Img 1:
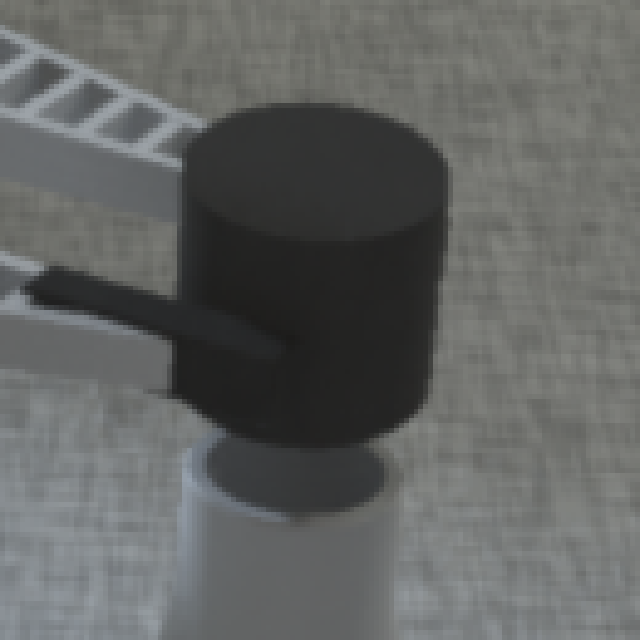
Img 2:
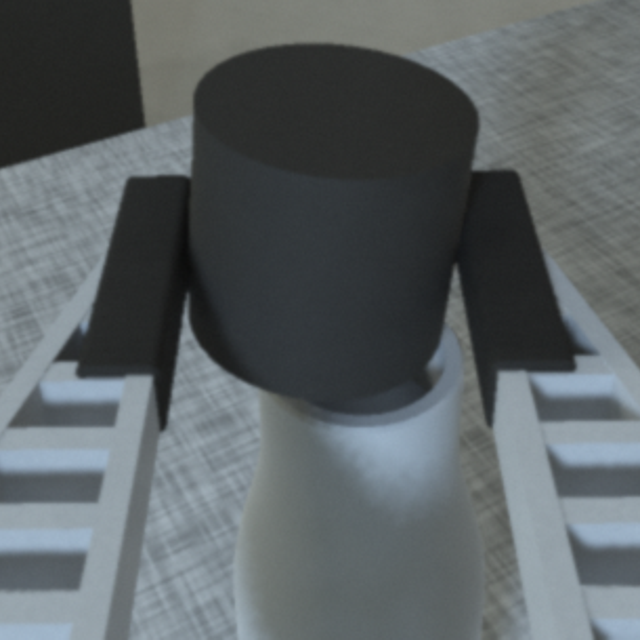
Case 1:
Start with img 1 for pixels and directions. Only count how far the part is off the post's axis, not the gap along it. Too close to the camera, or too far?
Too far.
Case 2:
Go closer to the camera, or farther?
Closer.
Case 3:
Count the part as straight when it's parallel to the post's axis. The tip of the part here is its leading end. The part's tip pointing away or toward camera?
away
